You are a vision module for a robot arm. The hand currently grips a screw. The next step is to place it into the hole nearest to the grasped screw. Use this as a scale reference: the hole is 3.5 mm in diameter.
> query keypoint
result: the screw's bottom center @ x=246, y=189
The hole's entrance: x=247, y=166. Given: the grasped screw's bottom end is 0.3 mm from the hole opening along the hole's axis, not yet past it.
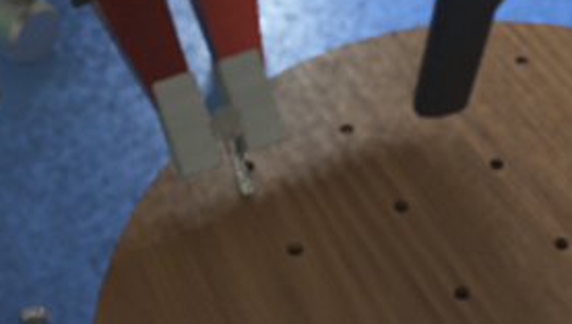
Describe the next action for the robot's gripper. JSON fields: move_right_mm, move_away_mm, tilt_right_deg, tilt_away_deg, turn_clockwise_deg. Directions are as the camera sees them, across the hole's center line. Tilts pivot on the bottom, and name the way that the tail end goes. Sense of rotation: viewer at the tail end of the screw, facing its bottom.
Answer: {"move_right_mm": 0.6, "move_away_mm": 6.8, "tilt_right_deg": 6, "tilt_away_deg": 4, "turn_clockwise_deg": 0}
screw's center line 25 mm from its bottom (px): x=225, y=121
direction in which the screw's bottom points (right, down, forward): [0.18, 0.70, 0.69]
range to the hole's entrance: 20.4 cm
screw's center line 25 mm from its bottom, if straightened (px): x=238, y=112
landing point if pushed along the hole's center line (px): x=246, y=189
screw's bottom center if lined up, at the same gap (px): x=247, y=165
